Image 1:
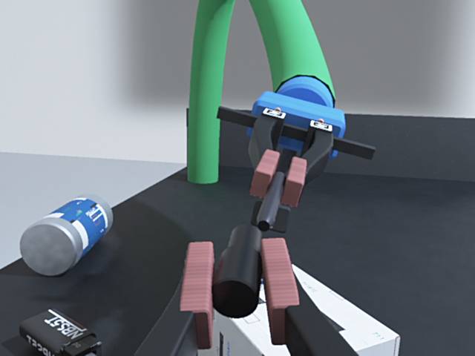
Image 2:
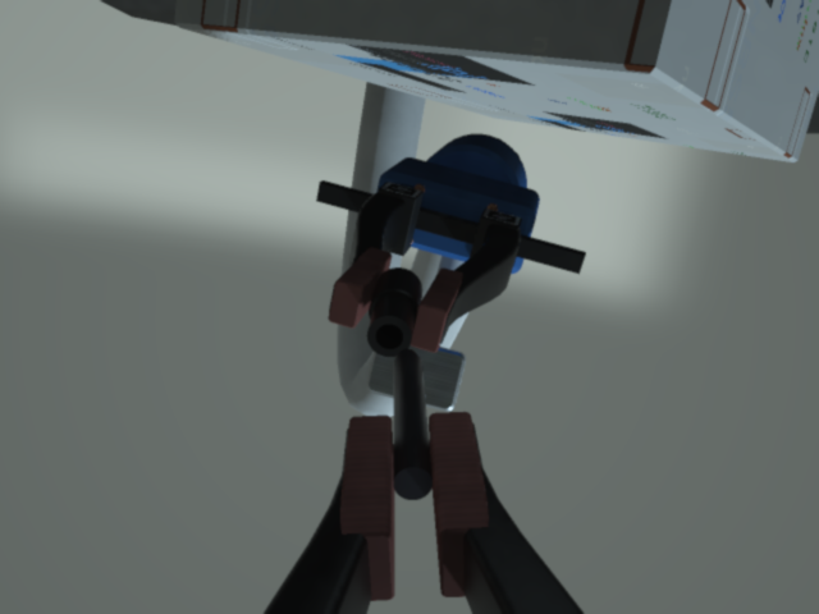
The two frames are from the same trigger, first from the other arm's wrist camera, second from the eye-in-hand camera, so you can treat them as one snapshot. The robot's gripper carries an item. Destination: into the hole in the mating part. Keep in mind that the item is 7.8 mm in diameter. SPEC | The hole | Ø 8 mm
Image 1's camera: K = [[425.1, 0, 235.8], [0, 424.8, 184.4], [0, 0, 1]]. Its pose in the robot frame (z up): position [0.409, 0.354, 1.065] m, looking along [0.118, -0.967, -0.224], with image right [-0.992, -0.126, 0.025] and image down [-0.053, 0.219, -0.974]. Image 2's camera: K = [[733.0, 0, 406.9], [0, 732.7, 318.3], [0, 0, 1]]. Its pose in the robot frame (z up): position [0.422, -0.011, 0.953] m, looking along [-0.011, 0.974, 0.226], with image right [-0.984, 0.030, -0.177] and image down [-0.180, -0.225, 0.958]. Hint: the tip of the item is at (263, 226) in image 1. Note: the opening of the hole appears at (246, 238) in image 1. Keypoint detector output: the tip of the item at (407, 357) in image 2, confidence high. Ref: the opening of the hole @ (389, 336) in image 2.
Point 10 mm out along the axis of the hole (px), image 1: (249, 226)
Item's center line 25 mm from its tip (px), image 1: (271, 202)
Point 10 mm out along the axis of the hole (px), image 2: (386, 351)
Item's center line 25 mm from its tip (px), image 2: (409, 402)
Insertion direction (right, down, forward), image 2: [0.06, -0.39, 0.92]
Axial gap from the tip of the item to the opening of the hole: 11.8 mm
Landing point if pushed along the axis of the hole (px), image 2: (410, 339)
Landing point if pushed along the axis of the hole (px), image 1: (261, 240)
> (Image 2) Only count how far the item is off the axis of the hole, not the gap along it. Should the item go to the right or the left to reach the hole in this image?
The left
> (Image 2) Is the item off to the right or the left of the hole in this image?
The right
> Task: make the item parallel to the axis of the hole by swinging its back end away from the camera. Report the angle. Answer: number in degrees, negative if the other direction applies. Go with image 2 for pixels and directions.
1
